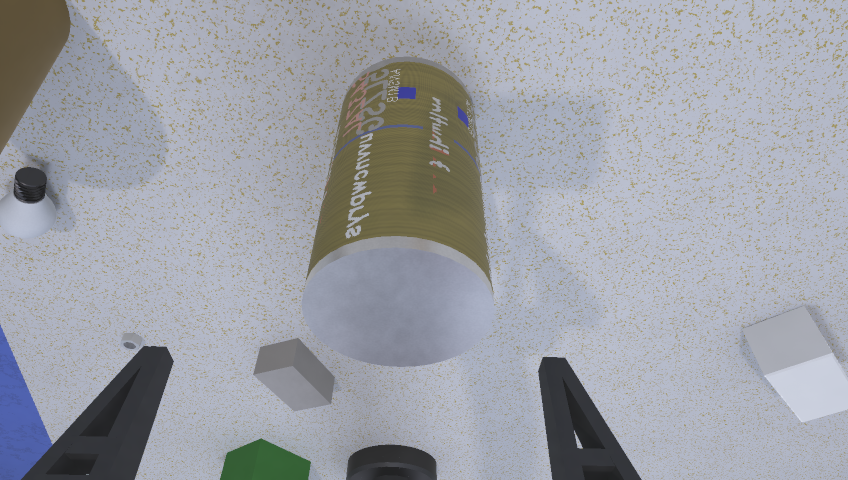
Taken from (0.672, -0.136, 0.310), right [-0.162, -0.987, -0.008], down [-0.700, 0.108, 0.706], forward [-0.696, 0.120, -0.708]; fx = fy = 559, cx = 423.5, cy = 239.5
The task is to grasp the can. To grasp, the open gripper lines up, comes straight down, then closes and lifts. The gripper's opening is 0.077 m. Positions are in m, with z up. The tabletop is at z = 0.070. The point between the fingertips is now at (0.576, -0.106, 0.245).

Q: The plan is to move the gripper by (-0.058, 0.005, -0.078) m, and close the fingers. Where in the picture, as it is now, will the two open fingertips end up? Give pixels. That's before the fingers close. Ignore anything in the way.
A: (299, 265) and (501, 271)

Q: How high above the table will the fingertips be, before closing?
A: 0.097 m

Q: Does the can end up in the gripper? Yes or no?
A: Yes

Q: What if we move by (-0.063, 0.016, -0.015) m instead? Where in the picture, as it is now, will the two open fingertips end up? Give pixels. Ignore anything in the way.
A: (234, 431) and (484, 437)
